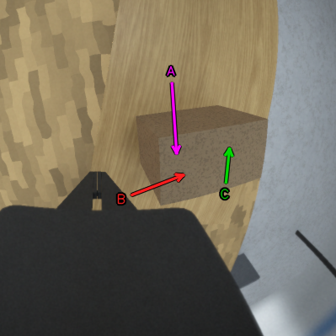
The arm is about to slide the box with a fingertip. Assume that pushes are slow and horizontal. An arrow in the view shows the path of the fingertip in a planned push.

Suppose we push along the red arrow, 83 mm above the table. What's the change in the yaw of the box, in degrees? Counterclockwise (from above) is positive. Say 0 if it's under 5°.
0
